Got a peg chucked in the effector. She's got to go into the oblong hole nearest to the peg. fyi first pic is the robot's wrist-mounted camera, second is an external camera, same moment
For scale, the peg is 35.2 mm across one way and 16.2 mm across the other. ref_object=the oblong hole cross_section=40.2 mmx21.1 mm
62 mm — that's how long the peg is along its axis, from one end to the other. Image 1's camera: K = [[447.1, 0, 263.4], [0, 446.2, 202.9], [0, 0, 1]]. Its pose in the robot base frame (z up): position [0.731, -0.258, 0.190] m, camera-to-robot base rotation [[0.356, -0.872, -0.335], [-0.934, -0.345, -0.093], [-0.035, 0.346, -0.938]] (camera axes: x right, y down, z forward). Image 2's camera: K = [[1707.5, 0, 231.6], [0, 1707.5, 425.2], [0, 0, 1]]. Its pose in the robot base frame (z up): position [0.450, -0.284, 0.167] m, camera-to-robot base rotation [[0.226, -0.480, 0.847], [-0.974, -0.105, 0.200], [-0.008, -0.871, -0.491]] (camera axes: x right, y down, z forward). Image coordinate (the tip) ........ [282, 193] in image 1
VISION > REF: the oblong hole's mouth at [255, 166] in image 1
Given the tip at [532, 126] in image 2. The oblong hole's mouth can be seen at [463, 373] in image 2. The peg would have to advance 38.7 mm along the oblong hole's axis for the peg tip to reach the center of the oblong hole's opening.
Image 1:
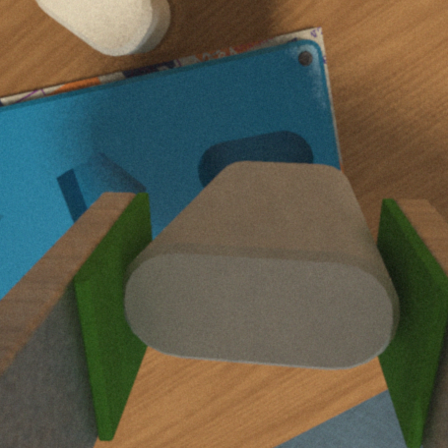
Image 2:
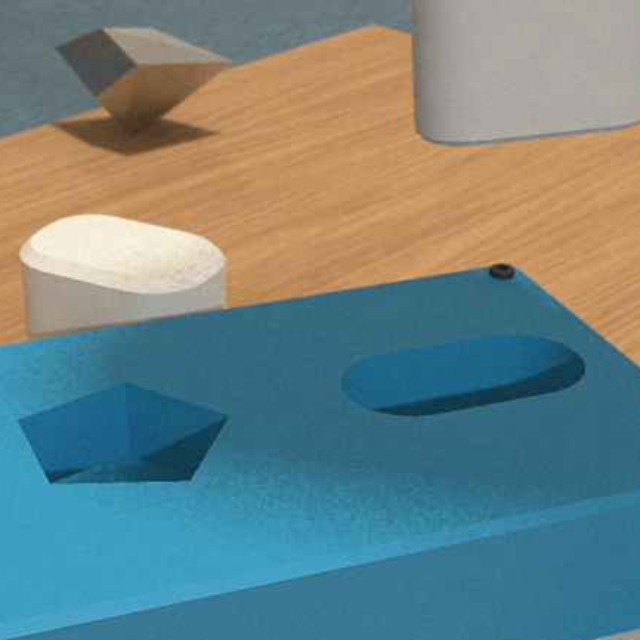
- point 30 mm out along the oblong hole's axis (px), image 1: [249, 195]
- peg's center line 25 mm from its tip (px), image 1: [275, 221]
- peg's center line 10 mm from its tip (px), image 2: [531, 59]
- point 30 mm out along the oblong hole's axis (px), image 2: [475, 194]
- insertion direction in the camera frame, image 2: [0.01, 0.87, 0.49]
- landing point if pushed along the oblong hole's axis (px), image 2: [513, 358]
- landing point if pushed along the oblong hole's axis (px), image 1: [282, 156]
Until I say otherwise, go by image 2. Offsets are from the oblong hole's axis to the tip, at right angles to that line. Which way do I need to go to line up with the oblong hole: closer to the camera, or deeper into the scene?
Closer to the camera.
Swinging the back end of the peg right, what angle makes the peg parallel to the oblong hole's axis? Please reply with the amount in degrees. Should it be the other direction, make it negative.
+5
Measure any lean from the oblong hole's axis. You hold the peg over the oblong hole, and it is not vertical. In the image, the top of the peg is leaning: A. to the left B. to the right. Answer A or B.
A
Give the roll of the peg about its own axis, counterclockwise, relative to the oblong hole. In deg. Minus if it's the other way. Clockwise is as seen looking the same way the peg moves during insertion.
-13
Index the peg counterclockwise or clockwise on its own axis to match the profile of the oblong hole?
counterclockwise
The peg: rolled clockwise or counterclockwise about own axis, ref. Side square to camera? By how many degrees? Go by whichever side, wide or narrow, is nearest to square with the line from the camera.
15° counterclockwise
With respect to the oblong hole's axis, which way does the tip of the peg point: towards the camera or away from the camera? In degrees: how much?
4° towards
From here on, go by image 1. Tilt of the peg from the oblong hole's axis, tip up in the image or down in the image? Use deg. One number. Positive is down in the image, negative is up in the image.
+5
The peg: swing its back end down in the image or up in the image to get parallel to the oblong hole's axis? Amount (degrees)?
5° down
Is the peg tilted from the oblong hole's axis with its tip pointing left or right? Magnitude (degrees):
3° right
